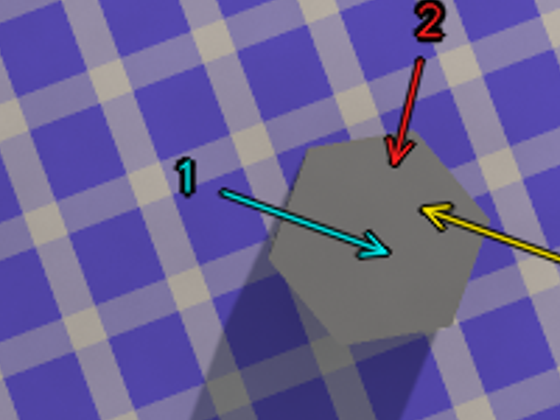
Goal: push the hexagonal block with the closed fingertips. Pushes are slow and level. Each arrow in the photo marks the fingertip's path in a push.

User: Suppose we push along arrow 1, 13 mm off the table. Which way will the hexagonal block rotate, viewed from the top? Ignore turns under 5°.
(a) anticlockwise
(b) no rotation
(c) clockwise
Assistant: a
